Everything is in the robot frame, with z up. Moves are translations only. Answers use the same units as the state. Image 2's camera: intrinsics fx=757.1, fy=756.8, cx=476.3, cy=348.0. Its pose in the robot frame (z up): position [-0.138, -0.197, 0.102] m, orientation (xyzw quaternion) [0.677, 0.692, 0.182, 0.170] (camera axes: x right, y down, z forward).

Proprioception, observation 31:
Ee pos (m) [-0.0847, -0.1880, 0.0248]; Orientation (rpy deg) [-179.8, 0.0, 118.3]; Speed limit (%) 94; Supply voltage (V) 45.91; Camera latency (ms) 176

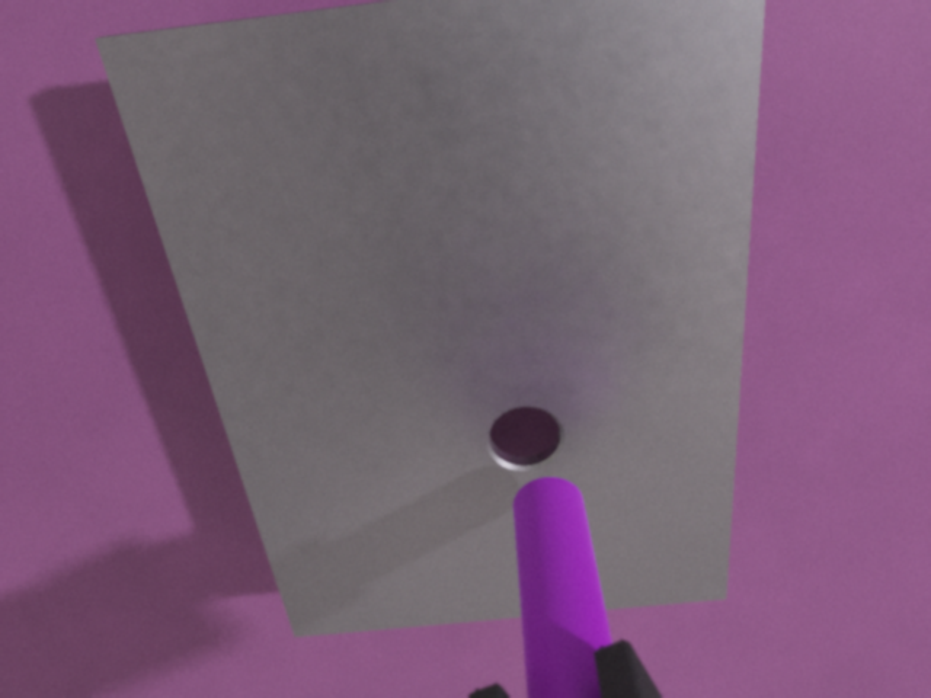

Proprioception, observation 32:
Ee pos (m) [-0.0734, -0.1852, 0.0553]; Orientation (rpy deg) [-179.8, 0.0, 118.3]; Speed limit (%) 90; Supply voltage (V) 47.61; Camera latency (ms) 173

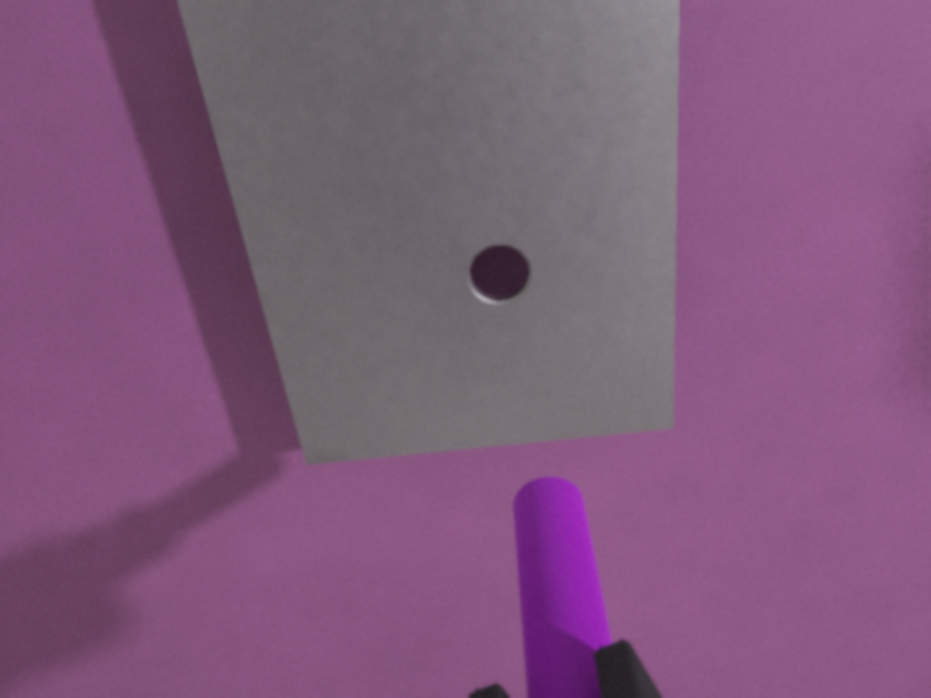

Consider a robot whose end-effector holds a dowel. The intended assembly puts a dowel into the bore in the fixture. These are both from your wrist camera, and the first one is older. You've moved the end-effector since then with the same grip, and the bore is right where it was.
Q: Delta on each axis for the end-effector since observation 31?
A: [0.0113, 0.0028, 0.0305]
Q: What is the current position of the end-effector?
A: [-0.0734, -0.1852, 0.0553]
